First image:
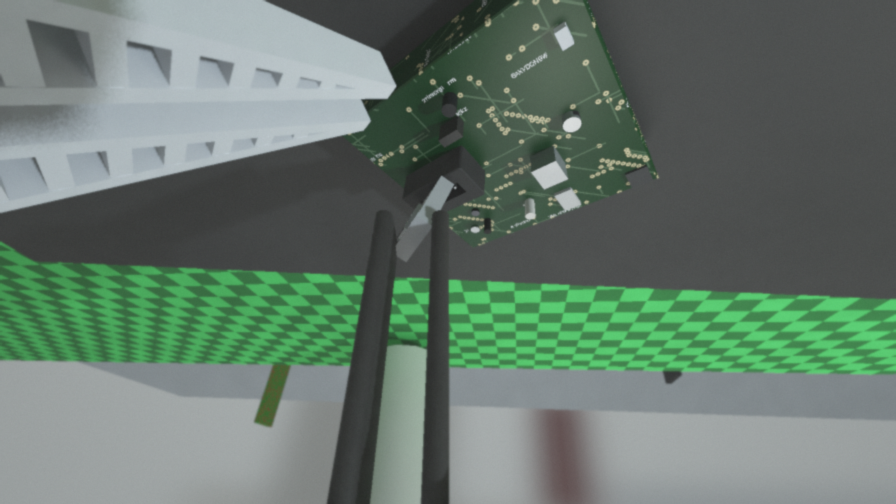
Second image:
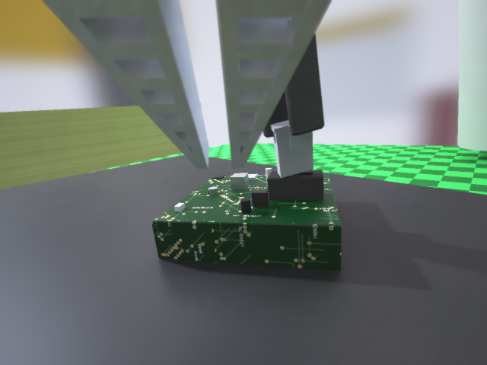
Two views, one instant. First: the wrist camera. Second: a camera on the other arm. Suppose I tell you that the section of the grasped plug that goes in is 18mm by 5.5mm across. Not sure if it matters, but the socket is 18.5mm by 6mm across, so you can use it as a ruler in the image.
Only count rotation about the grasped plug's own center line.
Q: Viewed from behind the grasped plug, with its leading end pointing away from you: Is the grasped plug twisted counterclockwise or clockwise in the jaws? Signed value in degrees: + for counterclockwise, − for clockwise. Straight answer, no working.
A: -31
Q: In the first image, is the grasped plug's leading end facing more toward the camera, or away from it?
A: Away
